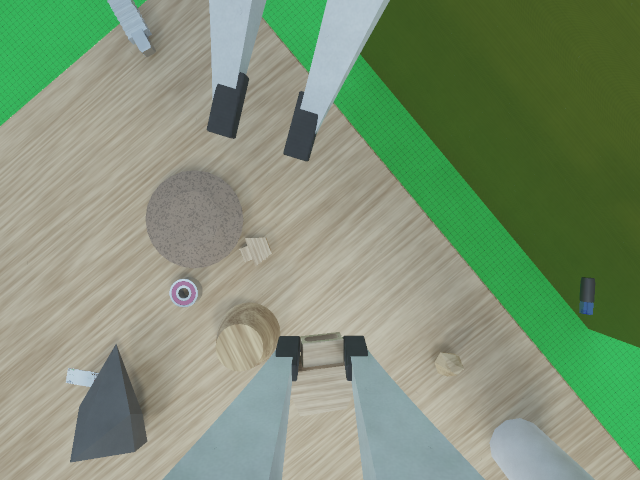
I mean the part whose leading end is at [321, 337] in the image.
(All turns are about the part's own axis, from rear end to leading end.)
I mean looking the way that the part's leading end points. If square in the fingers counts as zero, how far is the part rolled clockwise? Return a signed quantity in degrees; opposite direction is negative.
12
